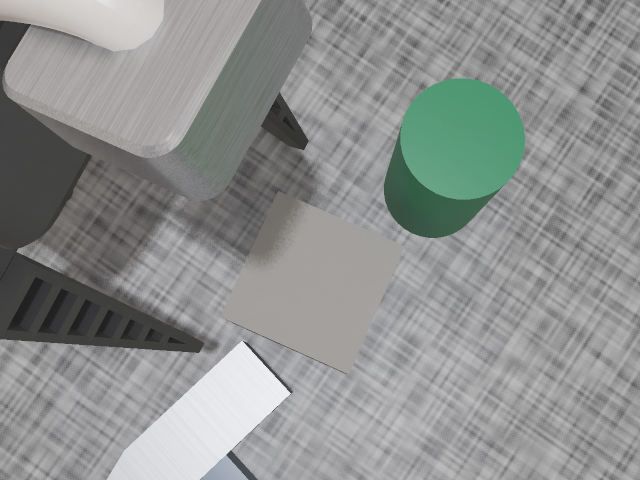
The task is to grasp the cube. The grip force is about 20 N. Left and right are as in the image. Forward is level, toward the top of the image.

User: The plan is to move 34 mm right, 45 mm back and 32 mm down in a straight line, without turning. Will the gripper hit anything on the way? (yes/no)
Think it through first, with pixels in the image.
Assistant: Path of the gripper's tip: (247, 242) to (343, 370)
Height above the table: 55 mm to 23 mm
After 38 mm, a finger hits the cube at (359, 231).
Answer: yes
